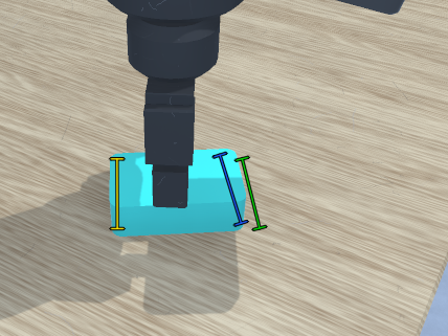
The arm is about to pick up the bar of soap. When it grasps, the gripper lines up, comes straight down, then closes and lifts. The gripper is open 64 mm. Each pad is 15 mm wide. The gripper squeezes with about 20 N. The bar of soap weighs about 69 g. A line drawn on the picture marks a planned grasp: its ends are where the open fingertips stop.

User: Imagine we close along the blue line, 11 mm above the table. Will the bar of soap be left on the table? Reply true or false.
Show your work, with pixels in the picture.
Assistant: Open fingertips: (219, 155) and (241, 223)
Way in: clear.
The fingers overlap it by 11 mm from their tips.
Width at the pads: 49 mm
Once gripped, the pads press on it head-on.
Weight: about 69 g
Center of mass: (175, 191), 34 mm horizontally from the middle of where it's gripped
The pads can hold that.
Answer: false
